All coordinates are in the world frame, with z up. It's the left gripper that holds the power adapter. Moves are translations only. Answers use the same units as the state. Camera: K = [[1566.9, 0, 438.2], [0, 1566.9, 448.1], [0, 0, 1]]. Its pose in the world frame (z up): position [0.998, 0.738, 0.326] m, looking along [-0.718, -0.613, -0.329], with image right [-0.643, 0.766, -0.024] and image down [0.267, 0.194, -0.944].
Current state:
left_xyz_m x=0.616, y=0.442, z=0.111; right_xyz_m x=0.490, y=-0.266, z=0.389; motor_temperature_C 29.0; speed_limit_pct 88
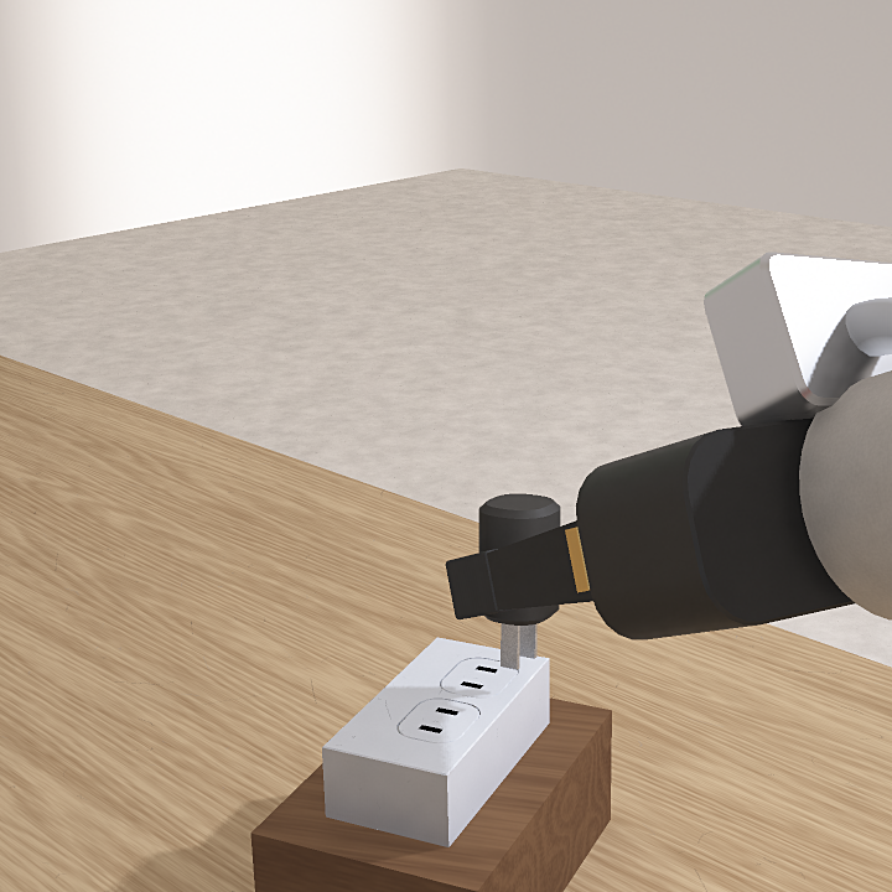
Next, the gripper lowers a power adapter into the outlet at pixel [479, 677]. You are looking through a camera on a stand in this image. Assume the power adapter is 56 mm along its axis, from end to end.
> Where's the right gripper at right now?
x=0.490, y=-0.266, z=0.389
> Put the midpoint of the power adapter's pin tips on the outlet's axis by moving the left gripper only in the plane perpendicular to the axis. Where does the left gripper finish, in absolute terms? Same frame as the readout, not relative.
x=0.616, y=0.424, z=0.111
